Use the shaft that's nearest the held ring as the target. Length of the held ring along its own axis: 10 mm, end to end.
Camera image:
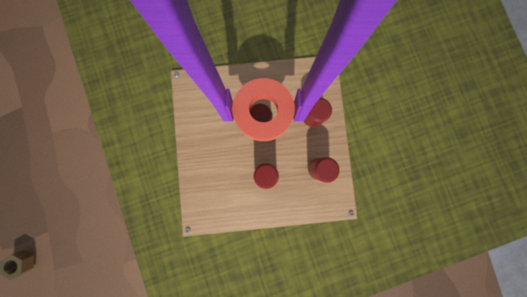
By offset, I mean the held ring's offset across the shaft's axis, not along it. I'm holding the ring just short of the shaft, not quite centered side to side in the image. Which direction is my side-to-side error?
Rightward.
